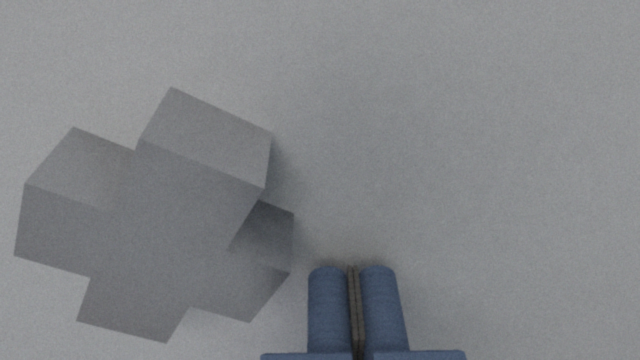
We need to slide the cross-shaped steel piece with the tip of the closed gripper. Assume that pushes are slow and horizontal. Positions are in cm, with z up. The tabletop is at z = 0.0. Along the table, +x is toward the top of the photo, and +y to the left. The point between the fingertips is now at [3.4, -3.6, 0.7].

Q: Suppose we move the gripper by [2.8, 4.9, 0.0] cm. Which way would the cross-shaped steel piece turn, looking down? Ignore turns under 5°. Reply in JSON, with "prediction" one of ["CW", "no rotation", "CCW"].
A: {"prediction": "no rotation"}

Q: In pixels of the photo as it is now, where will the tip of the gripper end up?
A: [180, 223]

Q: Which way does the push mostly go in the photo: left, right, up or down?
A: left

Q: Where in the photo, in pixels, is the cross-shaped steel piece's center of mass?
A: [168, 232]
